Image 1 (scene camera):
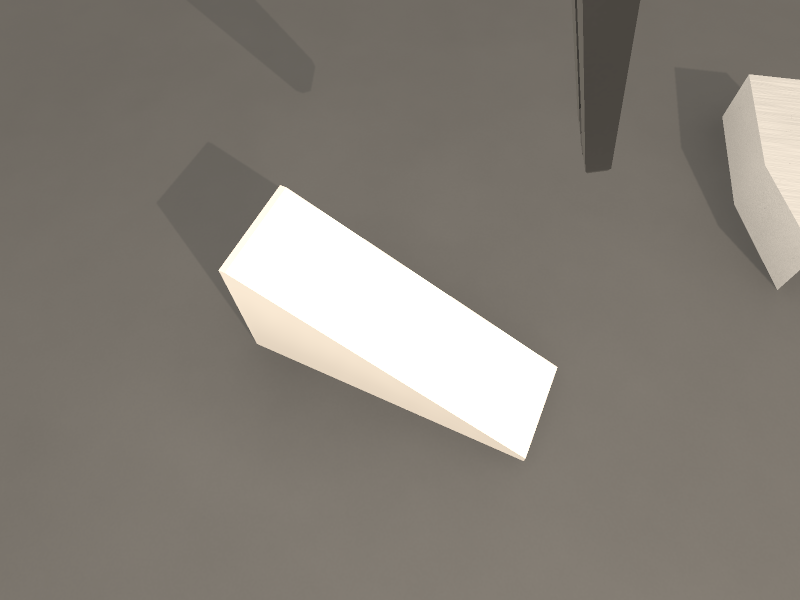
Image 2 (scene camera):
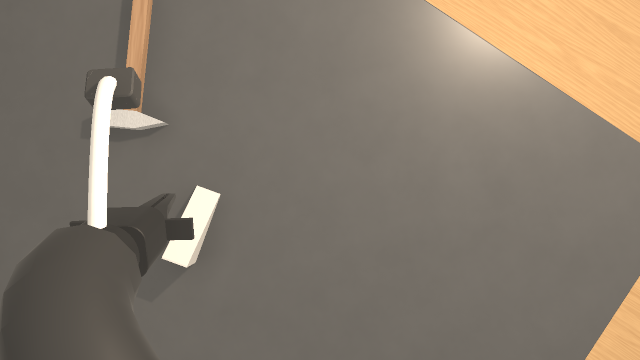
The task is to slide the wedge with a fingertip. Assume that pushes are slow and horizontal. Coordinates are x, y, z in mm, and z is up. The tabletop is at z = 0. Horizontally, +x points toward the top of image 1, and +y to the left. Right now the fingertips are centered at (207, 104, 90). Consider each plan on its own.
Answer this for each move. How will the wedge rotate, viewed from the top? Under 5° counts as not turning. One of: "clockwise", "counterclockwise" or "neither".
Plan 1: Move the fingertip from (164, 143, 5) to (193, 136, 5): counterclockwise
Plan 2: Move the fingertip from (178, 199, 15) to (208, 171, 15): clockwise
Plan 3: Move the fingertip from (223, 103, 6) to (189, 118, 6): clockwise
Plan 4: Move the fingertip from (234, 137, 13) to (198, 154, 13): clockwise
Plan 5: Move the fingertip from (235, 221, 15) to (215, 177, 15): neither
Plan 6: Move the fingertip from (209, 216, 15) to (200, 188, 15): neither
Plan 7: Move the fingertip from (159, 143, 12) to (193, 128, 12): counterclockwise
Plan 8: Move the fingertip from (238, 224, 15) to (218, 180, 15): neither
